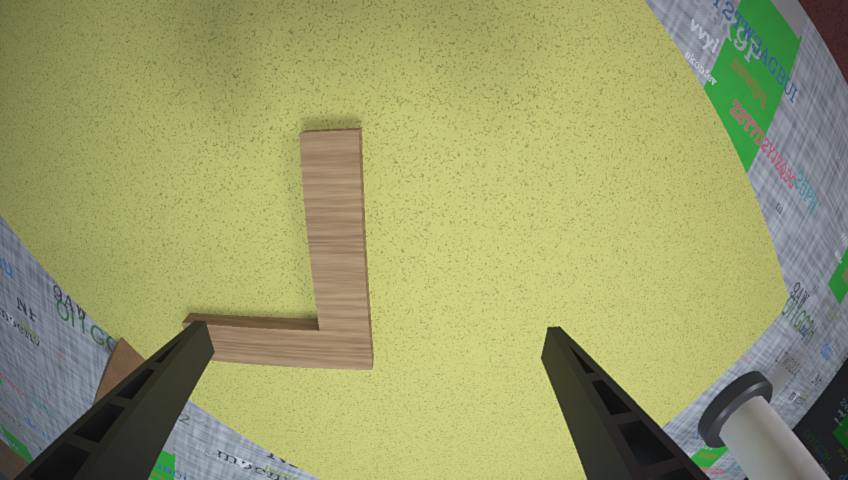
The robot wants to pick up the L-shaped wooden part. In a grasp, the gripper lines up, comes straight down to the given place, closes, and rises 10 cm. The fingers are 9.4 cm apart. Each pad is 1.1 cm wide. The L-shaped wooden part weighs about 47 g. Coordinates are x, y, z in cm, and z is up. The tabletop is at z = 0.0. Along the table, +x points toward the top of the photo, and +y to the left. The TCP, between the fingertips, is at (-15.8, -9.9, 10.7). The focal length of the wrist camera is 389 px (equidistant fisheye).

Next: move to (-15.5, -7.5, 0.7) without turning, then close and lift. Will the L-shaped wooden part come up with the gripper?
Yes
